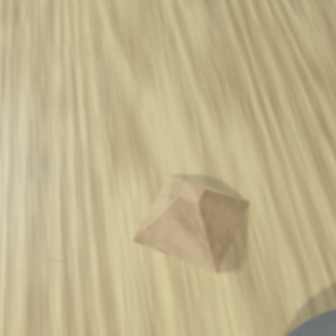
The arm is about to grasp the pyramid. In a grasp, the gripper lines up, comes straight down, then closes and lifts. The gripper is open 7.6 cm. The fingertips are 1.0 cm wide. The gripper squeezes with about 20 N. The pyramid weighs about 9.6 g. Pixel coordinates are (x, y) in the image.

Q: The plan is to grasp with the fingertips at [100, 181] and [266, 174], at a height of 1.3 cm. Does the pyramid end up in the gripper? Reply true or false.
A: false
